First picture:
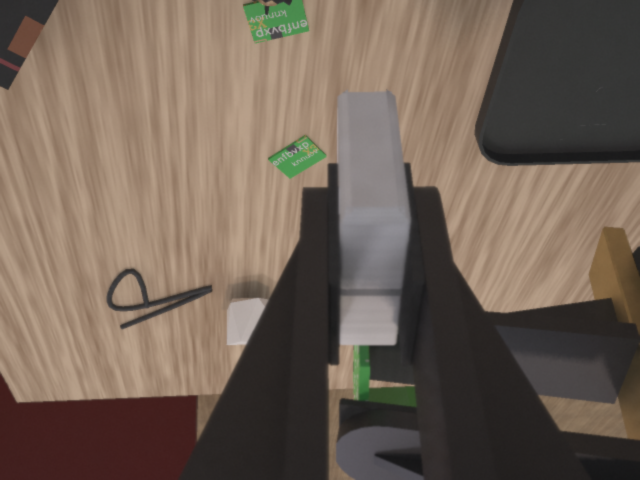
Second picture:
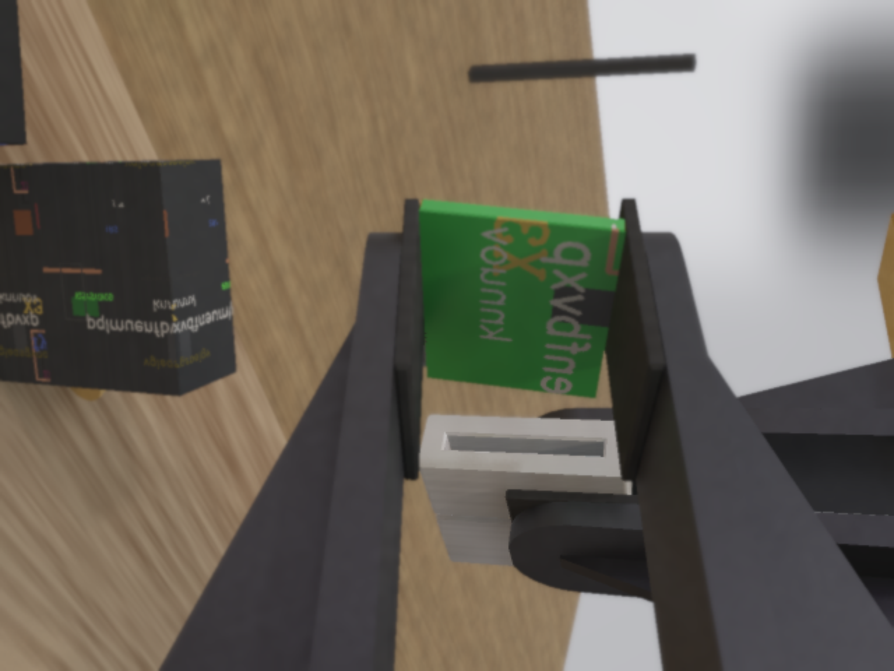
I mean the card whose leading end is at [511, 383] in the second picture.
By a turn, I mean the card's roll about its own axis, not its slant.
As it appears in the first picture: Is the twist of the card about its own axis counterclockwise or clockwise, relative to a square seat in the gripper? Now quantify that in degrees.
9 degrees counterclockwise
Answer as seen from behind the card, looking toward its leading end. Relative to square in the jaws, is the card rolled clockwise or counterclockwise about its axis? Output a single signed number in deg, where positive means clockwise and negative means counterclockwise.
+9
